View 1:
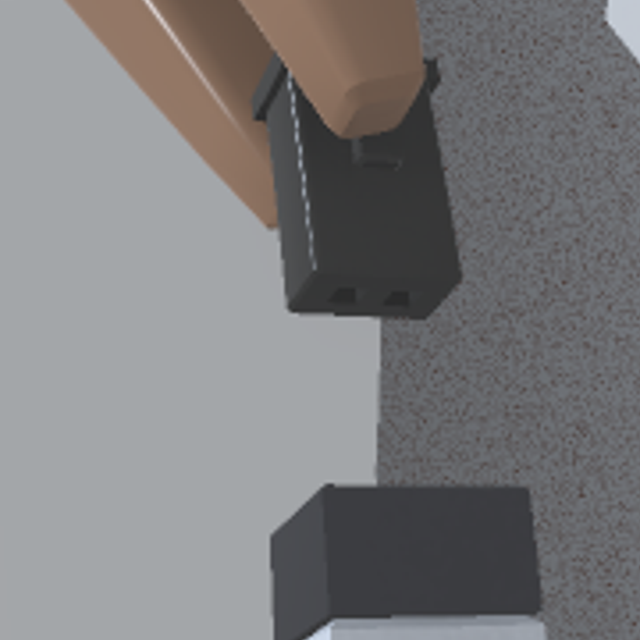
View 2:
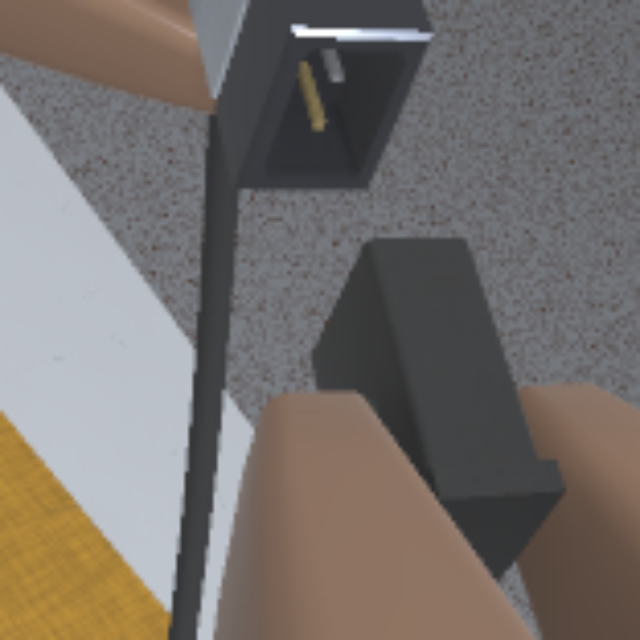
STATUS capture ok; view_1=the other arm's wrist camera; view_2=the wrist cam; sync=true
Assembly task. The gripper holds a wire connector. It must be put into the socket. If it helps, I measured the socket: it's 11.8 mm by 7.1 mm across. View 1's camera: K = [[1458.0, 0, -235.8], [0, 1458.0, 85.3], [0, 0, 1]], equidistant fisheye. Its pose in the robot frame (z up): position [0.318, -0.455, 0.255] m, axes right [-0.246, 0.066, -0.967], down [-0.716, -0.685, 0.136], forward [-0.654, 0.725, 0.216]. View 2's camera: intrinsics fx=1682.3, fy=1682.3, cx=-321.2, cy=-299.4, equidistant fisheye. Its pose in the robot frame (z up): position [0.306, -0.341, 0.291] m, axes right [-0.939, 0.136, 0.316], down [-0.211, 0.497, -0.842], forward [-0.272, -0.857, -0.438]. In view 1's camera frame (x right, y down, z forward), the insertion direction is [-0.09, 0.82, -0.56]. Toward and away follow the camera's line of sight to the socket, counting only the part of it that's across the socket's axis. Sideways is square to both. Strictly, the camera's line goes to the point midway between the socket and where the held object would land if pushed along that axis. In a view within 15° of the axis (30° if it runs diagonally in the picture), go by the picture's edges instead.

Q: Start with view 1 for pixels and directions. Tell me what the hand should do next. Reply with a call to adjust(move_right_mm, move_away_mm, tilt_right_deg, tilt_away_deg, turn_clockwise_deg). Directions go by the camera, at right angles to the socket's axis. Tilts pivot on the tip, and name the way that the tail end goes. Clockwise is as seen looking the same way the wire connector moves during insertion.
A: adjust(0.0, 0.0, 0, 0, 0)

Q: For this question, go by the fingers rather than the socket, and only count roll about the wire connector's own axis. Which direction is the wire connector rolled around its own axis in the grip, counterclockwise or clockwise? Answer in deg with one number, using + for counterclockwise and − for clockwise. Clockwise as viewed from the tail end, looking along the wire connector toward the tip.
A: 0
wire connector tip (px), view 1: [375, 297]
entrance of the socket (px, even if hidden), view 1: [397, 509]
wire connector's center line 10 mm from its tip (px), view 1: [358, 174]
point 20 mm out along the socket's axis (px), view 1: [367, 240]
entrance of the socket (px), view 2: [333, 118]
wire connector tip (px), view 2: [386, 299]
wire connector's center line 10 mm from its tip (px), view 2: [424, 435]
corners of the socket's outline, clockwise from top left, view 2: [307, 48], [410, 52], [356, 181], [258, 179]
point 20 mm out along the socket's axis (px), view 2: [403, 359]
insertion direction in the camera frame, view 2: [0.08, -0.51, 0.86]
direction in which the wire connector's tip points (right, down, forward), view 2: [0.08, -0.51, 0.86]
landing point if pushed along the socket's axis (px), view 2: [333, 118]
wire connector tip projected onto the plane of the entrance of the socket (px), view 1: [397, 509]

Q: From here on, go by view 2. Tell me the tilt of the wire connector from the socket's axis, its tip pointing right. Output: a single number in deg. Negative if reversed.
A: 0
